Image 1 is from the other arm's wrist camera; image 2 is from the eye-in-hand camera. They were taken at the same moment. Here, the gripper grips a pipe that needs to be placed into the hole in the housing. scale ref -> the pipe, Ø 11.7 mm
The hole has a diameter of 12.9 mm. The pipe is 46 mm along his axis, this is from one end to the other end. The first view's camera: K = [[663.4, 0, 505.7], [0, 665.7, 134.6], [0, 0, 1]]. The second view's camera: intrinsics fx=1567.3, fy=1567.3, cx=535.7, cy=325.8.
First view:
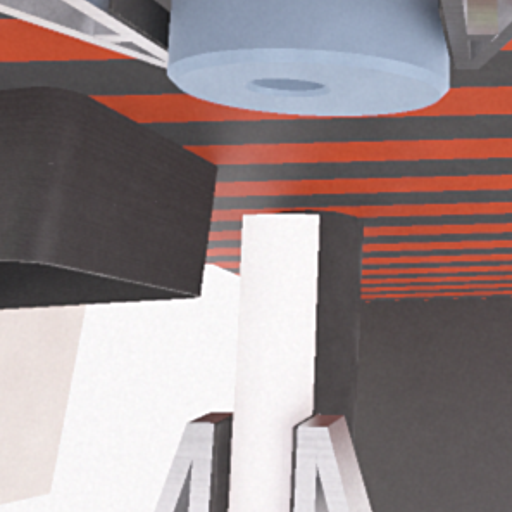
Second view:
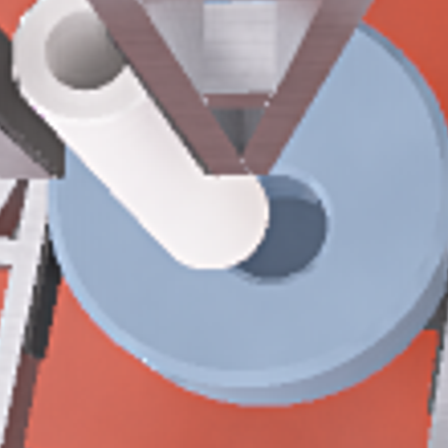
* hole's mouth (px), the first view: (287, 88)
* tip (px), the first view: (281, 215)
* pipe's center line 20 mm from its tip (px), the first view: (276, 342)
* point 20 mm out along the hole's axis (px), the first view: (283, 202)
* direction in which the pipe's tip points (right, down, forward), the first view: [-0.01, -0.99, 0.15]
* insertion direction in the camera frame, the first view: [-0.01, -0.99, 0.15]
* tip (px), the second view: (211, 214)
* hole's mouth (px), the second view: (271, 224)
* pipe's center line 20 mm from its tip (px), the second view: (166, 155)
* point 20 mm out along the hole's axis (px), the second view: (240, 173)
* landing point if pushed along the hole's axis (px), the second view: (250, 266)
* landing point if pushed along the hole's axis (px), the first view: (287, 81)
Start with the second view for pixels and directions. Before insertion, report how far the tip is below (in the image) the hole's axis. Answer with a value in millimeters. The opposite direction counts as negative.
5
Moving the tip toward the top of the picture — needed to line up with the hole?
yes
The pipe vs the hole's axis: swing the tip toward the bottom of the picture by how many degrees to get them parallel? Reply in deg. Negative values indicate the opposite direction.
0
